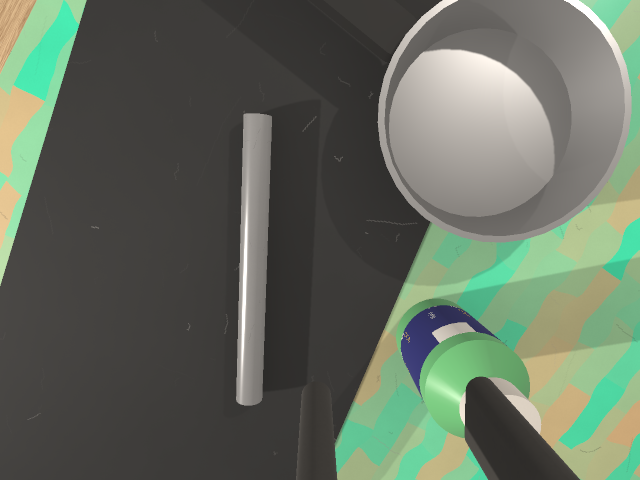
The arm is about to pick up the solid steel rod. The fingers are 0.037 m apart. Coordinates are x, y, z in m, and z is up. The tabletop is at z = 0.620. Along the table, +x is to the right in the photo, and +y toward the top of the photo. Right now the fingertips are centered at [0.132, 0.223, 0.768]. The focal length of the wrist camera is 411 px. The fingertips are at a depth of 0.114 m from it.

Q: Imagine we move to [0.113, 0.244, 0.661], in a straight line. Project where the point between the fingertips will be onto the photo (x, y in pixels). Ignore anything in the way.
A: [321, 266]

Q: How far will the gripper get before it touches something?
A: All the way

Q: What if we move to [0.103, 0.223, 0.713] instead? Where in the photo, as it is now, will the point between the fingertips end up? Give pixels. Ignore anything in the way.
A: [299, 340]

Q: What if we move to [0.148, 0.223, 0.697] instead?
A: [400, 326]
